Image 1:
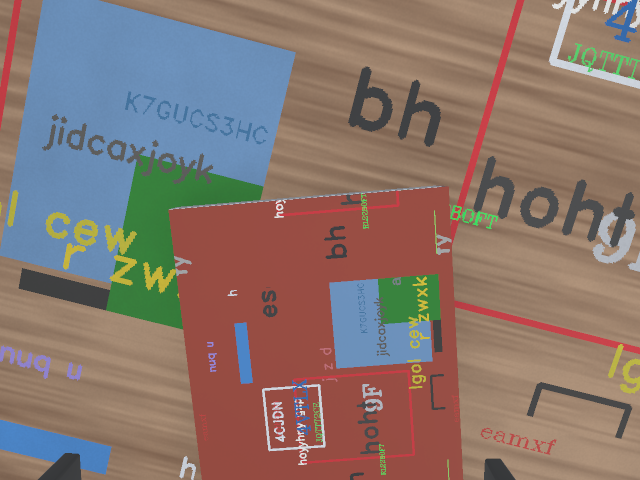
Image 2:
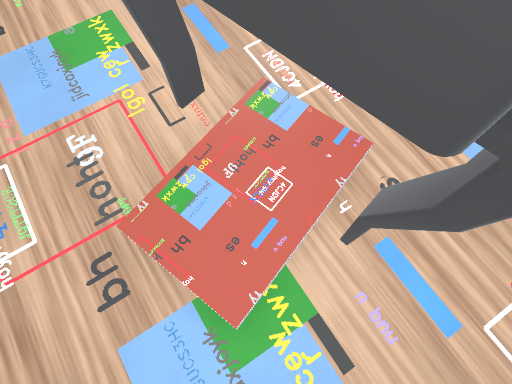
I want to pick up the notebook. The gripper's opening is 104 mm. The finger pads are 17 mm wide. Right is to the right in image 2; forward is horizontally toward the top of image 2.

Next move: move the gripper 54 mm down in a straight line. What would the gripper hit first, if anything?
The notebook
